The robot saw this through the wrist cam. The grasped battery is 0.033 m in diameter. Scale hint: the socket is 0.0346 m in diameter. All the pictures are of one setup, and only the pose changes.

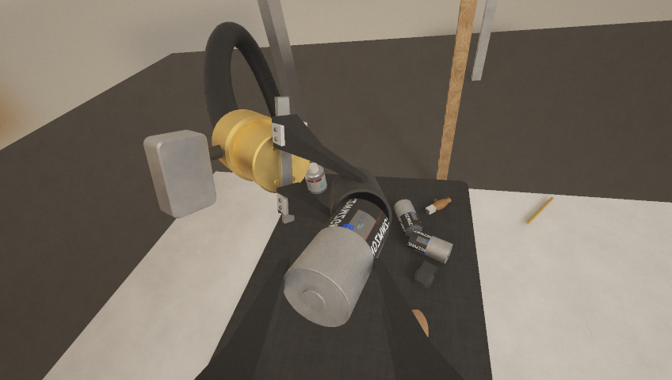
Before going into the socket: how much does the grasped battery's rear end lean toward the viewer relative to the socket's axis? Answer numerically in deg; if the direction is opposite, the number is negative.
-4
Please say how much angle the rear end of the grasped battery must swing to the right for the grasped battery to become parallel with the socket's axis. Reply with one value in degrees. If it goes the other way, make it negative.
+27
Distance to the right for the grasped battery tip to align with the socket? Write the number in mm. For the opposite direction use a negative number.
0.0
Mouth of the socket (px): [361, 218]
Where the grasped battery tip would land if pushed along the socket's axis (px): [361, 218]

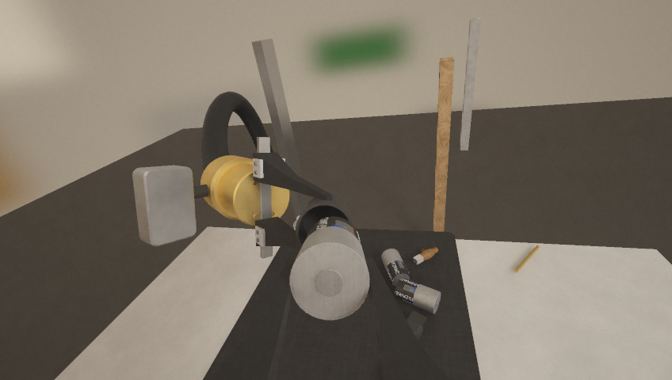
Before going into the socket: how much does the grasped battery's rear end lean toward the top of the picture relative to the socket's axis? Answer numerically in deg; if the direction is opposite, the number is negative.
0
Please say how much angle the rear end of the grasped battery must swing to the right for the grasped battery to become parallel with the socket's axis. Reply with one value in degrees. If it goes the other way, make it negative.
+2
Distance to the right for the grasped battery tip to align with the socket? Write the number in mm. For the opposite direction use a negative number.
-5.7
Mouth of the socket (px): [324, 231]
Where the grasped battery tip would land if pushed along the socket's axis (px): [333, 238]

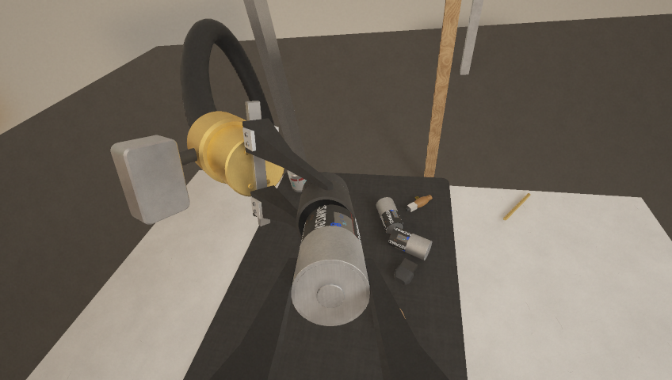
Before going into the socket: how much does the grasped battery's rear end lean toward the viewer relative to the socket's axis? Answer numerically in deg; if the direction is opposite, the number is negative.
+1
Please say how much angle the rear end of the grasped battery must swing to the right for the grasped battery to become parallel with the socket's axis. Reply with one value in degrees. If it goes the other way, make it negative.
+2
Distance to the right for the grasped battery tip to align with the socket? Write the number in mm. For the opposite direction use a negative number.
-3.2
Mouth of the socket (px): [325, 224]
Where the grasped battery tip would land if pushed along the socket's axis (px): [331, 225]

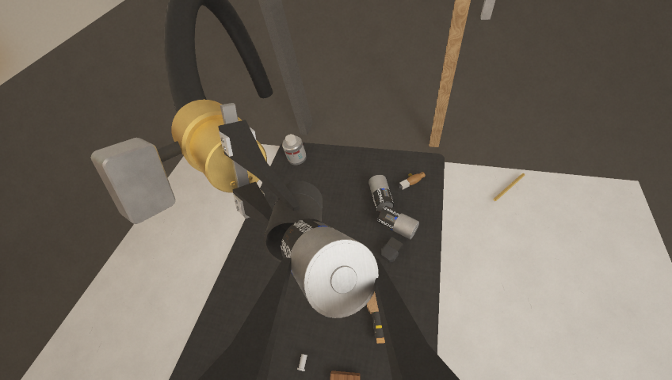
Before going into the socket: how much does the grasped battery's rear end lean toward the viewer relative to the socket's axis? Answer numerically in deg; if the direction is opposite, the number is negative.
+29
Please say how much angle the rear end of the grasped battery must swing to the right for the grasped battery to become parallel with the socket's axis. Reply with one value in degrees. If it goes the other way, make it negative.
-14
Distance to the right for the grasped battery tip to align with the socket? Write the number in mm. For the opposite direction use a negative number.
-10.4
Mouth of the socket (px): [291, 243]
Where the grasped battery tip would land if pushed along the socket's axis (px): [309, 230]

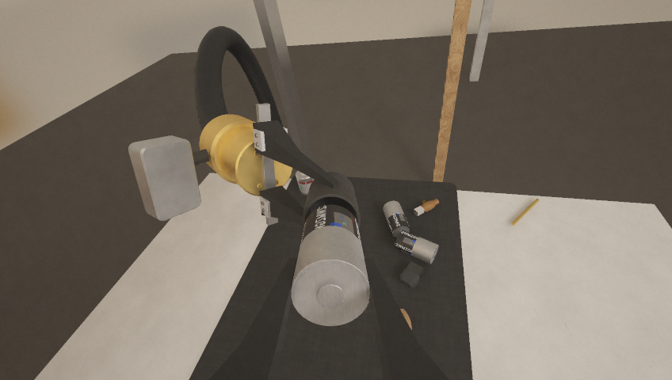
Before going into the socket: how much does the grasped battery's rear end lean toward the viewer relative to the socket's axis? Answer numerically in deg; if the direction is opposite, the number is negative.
0
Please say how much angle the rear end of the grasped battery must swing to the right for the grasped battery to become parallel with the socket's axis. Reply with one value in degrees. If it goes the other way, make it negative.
0
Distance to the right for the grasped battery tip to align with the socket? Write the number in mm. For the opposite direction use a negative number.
0.0
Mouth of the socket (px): [331, 221]
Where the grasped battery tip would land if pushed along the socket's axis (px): [331, 221]
